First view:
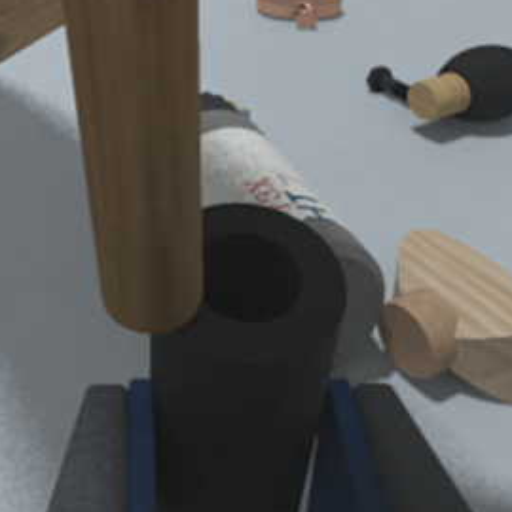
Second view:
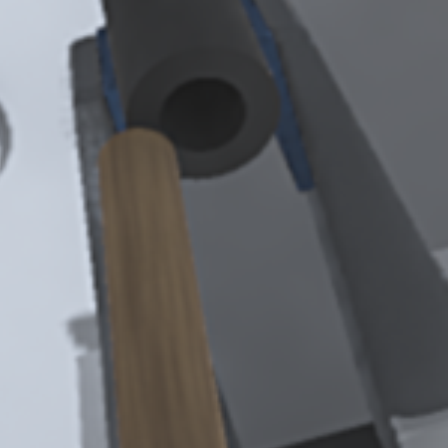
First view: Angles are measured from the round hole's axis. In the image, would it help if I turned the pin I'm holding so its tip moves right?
No

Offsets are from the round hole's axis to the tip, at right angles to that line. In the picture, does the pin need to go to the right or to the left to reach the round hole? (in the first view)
It needs to go to the right.

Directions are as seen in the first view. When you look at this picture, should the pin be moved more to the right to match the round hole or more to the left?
right

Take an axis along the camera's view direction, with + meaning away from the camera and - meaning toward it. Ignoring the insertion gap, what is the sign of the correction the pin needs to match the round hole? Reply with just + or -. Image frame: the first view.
+
